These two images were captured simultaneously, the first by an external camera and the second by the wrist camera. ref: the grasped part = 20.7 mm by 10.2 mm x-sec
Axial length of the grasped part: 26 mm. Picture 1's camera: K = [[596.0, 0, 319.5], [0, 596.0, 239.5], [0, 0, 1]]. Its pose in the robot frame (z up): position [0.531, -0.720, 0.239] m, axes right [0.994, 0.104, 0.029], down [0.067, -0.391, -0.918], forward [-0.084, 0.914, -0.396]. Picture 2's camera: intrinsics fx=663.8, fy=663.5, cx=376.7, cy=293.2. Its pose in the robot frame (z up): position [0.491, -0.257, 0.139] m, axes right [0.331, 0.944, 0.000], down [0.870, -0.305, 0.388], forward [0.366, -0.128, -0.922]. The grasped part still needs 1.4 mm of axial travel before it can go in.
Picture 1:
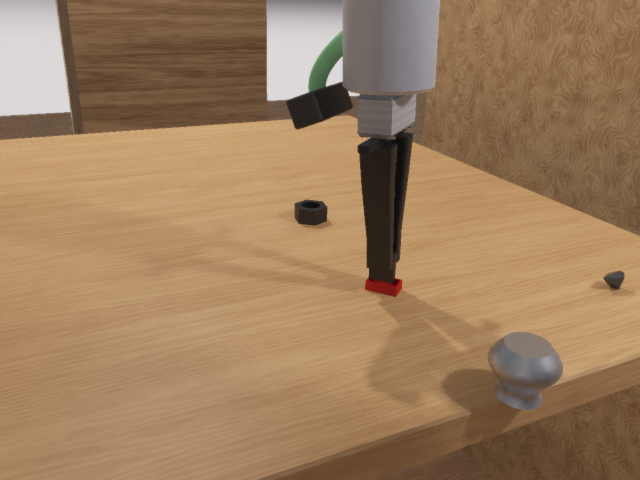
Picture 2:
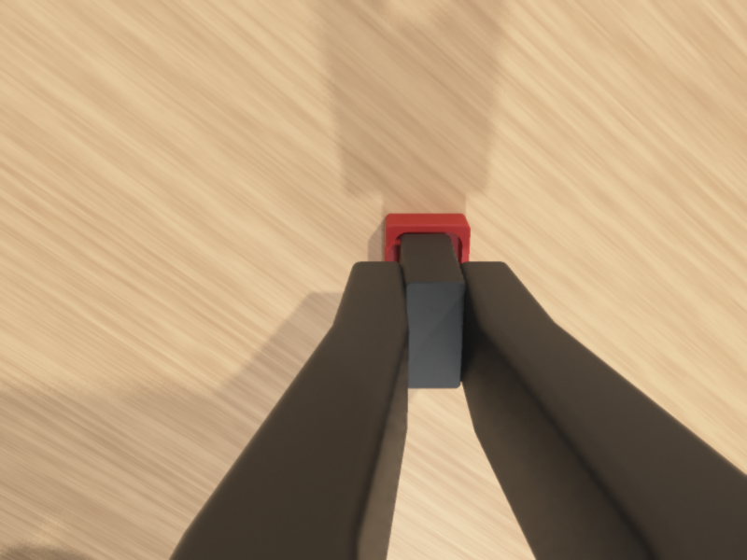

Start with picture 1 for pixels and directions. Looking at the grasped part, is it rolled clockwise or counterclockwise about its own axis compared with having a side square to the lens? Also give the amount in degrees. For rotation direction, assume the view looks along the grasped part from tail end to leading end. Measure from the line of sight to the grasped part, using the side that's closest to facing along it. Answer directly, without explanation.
Clockwise, 17.9°

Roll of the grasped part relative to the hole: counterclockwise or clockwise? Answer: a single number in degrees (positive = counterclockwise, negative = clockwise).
0.0

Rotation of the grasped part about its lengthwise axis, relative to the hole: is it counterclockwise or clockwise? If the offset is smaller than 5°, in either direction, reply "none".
none

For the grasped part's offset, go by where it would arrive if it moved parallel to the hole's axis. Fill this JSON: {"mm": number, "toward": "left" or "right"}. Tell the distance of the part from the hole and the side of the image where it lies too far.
{"mm": 2, "toward": "left"}
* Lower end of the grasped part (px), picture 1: (381, 278)
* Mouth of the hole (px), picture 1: (384, 280)
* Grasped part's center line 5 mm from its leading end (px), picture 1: (382, 273)
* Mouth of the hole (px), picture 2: (426, 287)
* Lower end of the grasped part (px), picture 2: (424, 281)
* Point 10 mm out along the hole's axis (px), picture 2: (429, 307)
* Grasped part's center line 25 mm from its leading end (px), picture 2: (433, 334)
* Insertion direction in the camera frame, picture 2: [0.00, -0.39, 0.92]
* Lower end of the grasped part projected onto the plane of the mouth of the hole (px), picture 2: (423, 278)
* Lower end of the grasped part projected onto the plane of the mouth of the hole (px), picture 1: (381, 279)
